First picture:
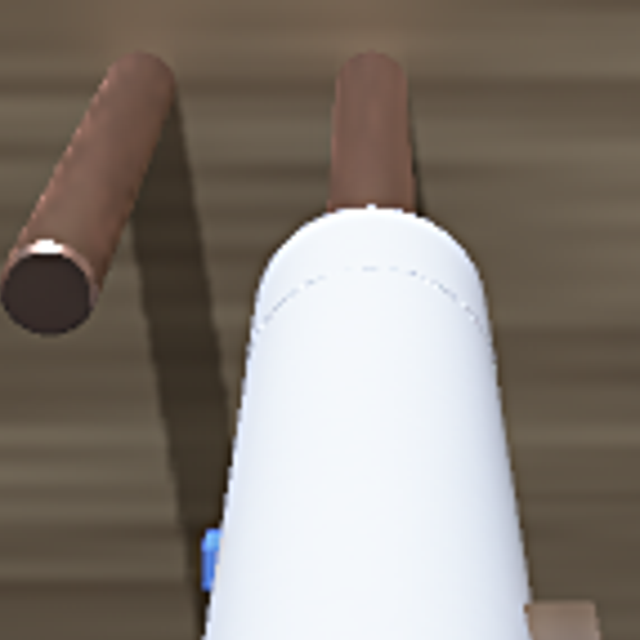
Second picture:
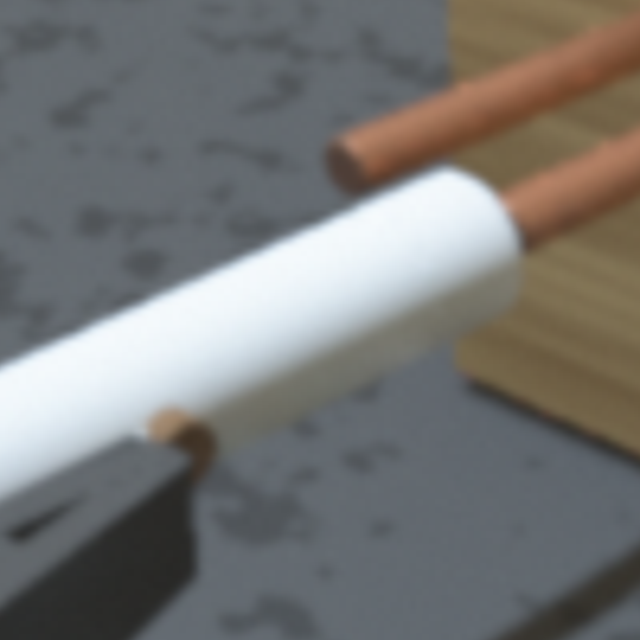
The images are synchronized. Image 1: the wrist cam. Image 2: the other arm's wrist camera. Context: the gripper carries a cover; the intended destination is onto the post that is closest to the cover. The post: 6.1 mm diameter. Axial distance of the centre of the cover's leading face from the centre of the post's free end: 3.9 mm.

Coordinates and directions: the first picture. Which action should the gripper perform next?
It's lined up and straight, so guide it straight on.
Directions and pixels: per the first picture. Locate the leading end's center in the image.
(371, 315)
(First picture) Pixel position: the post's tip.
(371, 291)
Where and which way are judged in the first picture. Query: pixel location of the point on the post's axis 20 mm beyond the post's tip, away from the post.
(371, 431)
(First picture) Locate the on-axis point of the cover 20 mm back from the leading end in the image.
(371, 464)
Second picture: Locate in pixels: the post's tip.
(497, 231)
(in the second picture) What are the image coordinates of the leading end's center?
(467, 246)
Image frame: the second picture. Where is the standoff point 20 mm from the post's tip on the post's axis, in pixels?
(333, 310)
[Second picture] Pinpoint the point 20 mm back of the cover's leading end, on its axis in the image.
(298, 327)
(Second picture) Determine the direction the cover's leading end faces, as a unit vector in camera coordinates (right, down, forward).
[0.64, -0.32, 0.70]
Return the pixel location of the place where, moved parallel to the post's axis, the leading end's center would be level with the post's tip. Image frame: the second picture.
(497, 231)
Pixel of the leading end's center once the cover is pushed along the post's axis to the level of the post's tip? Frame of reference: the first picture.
(371, 291)
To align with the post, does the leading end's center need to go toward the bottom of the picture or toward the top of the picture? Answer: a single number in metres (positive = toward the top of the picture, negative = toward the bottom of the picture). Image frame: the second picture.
0.0000
